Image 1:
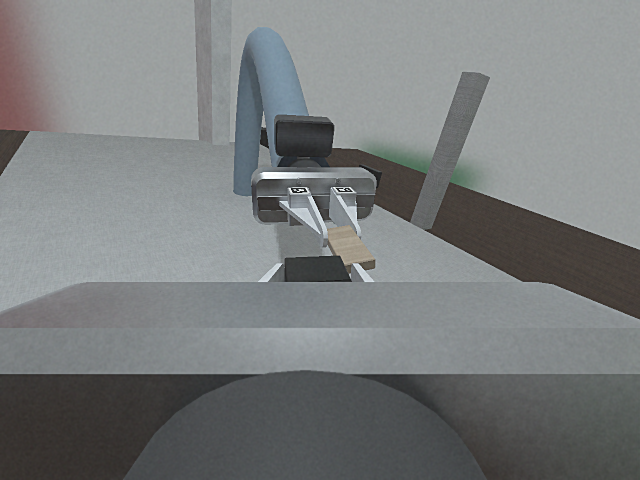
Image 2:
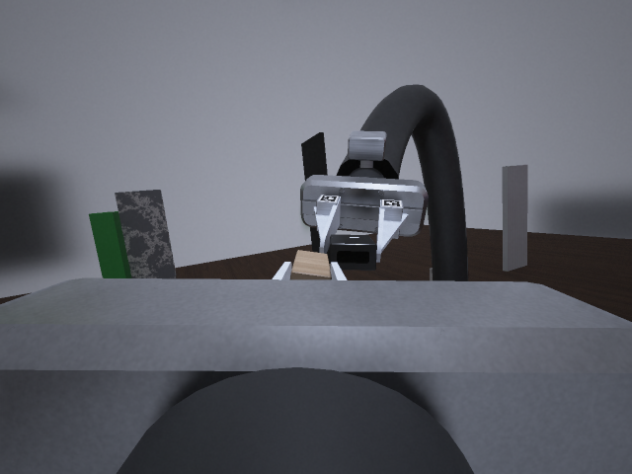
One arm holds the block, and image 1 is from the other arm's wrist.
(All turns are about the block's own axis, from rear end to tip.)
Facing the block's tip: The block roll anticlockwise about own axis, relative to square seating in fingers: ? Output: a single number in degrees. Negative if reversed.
7
